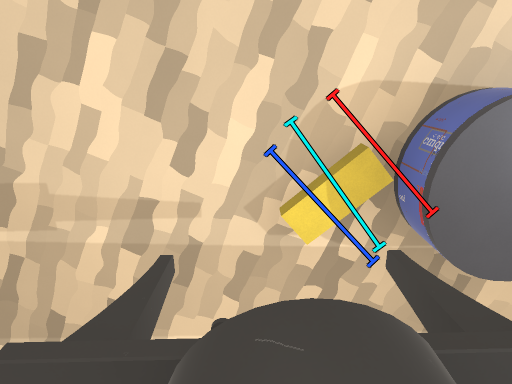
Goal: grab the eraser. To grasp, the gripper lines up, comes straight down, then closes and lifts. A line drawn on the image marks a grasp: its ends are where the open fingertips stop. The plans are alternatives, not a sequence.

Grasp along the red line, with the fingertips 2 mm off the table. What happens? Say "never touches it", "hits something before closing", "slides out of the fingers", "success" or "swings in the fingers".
hits something before closing

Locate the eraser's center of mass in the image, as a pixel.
(333, 194)

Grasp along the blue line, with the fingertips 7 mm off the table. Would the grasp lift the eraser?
Yes
